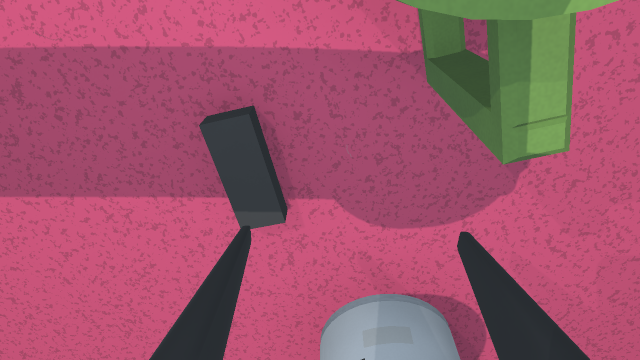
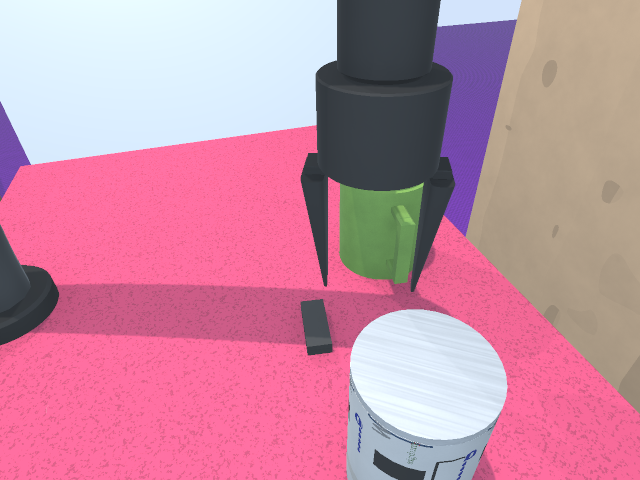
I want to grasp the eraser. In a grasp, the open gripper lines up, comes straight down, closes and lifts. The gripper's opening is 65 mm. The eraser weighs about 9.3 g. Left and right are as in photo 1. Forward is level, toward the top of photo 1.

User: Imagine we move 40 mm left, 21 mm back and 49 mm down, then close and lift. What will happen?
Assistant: It's held firmly, and lifts cleanly.

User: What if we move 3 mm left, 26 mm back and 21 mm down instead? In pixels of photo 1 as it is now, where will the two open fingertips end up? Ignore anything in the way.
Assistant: (257, 256) and (422, 260)

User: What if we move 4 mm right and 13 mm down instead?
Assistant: (269, 212) and (459, 217)
